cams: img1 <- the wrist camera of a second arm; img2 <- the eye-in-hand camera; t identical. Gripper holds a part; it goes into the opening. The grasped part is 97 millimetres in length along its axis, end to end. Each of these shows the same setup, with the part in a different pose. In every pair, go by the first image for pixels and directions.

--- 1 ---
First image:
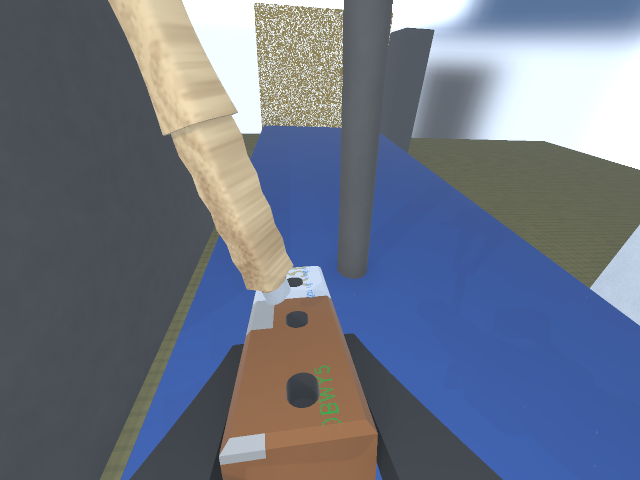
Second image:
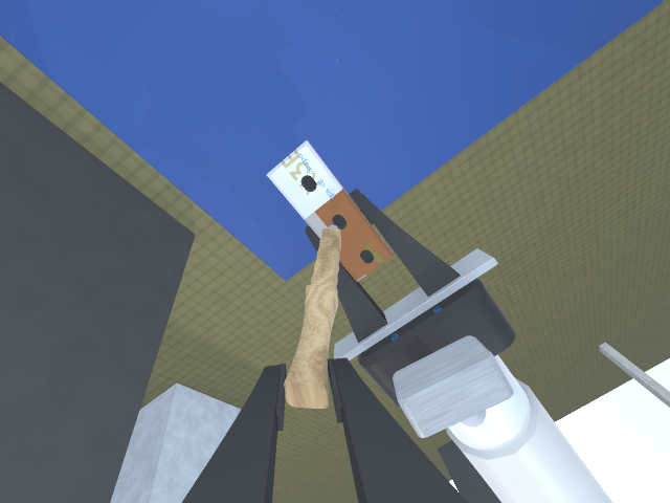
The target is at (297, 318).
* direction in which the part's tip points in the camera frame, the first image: [0.28, 0.86, 0.44]

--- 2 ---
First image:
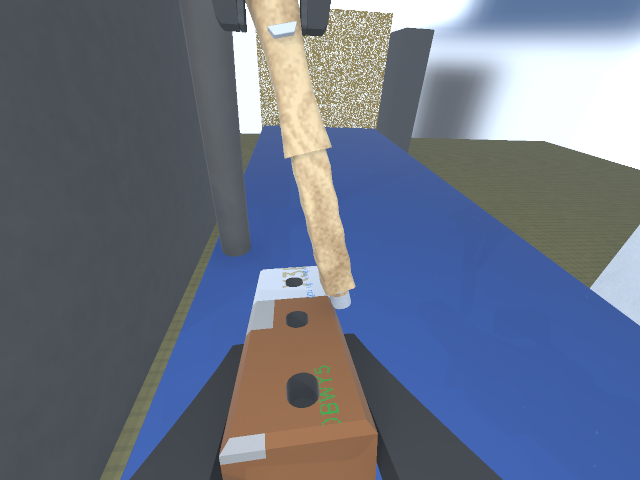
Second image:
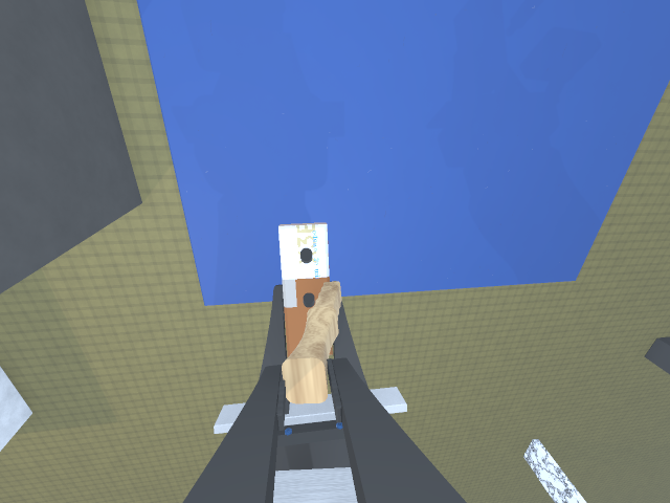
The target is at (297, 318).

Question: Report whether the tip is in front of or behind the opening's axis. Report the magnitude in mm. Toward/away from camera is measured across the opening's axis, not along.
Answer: behind, 9 mm
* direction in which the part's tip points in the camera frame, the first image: [0.22, 0.93, 0.30]

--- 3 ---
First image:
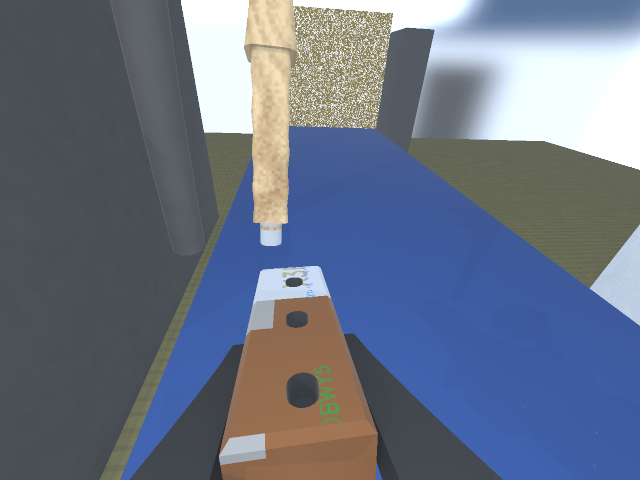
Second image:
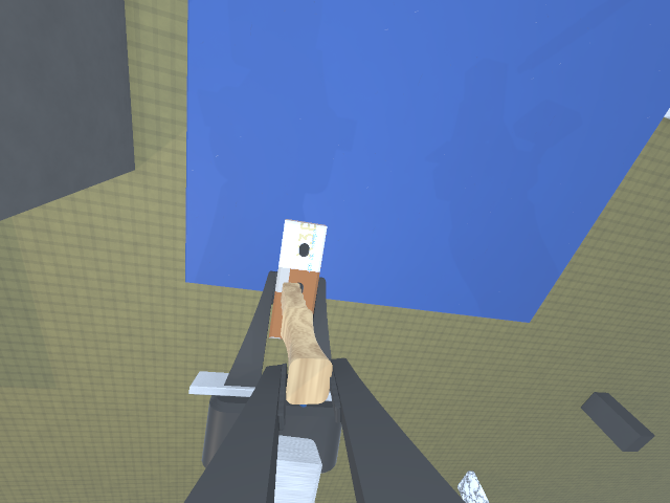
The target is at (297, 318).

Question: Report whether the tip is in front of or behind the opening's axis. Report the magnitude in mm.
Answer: behind, 7 mm
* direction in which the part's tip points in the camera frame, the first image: [-0.05, 0.96, 0.26]
